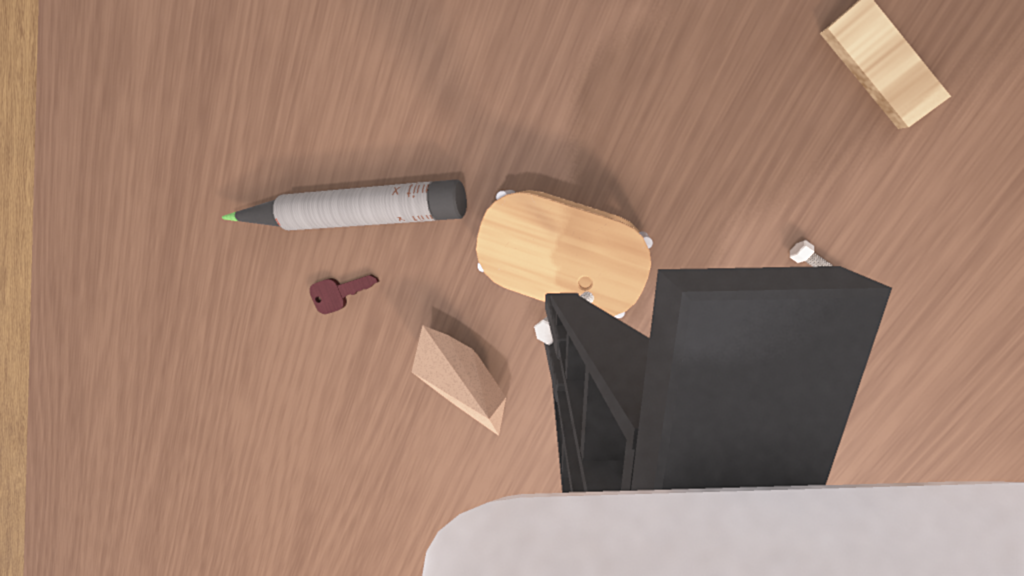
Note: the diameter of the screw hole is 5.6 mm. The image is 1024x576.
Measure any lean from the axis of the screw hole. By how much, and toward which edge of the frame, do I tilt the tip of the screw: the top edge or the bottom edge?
5.5° toward the bottom edge
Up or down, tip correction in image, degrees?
Down 5.5°
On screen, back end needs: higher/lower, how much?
Higher, 5.5°
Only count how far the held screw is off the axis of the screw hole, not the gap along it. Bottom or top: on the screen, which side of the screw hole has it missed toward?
bottom
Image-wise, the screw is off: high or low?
Low
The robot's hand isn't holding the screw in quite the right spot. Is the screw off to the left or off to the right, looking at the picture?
It's off to the right.
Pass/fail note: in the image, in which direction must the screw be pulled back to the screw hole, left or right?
Left
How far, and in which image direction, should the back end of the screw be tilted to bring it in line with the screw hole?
20.3° to the right
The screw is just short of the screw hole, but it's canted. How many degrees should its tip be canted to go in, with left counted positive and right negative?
+20.3°
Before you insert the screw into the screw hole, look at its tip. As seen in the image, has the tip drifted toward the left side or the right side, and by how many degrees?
The right side, 20.3 degrees
